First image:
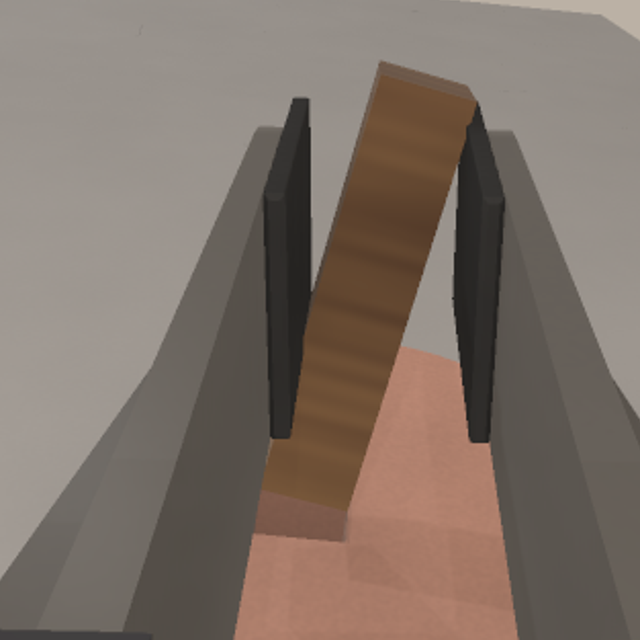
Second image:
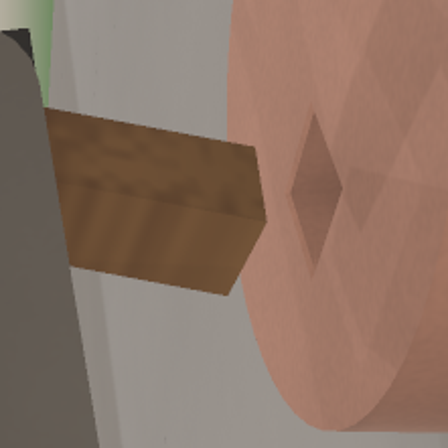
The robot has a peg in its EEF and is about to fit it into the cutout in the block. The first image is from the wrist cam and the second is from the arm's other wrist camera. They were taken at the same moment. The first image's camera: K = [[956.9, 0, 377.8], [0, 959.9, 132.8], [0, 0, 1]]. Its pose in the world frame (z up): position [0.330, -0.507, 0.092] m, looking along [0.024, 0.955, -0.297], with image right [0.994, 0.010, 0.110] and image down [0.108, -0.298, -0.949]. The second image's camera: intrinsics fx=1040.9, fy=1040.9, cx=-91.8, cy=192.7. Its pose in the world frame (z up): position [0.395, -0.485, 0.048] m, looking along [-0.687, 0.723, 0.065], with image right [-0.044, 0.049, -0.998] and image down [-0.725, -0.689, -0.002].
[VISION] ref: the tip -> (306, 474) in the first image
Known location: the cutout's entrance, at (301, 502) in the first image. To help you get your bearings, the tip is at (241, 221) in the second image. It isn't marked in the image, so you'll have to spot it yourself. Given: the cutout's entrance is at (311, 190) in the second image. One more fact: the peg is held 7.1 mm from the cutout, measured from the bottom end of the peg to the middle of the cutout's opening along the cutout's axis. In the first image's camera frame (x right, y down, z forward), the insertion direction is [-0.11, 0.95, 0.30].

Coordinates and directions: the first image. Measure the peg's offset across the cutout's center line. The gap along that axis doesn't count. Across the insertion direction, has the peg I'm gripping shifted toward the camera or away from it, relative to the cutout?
It has shifted toward the camera.

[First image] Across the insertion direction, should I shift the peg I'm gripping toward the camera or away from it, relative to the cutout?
I should shift it away from the camera.

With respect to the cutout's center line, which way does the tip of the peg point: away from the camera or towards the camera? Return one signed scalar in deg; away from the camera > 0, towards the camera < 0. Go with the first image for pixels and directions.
-4.9

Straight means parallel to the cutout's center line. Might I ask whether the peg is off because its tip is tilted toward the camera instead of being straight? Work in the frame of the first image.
Yes

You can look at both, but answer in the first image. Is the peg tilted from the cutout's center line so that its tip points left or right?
left

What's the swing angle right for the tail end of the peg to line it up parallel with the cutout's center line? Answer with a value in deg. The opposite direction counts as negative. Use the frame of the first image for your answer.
-10.0
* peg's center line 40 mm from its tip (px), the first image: (411, 129)
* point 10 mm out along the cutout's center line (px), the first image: (309, 428)
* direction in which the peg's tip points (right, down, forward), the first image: [-0.28, 0.94, 0.20]
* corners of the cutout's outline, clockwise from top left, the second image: (310, 107), (340, 188), (311, 275), (286, 193)
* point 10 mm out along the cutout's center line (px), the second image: (200, 190)
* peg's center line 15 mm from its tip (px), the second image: (75, 190)
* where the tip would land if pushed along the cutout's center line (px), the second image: (323, 221)
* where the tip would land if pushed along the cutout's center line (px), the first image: (300, 528)
